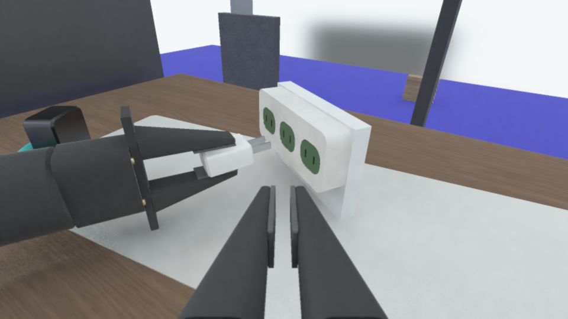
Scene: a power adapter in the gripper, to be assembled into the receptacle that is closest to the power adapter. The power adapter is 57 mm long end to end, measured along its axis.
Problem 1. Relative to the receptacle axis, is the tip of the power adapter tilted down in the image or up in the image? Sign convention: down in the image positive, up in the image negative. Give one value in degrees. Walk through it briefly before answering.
Tip at (267, 141)
50 mm back along its center line: (211, 158)
If it were straight, that would be at (210, 153)
The difference has a component of 5.4 px down in the image
At about 1.24 px/mm, that's 5.4 / 1.24 = 4.4 mm
Its rear end leans asin(4.4 / 50) = 5° that way, so its tip points up in the image
Answer: -5
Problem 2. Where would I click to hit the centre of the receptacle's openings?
(286, 136)
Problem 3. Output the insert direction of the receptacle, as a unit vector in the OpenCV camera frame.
[0.90, -0.21, 0.39]
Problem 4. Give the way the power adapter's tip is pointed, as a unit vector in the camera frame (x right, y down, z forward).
[0.89, -0.29, 0.34]
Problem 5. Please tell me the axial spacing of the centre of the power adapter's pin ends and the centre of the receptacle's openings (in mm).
20.0 mm
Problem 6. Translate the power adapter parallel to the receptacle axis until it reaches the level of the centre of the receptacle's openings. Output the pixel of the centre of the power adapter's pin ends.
(288, 137)
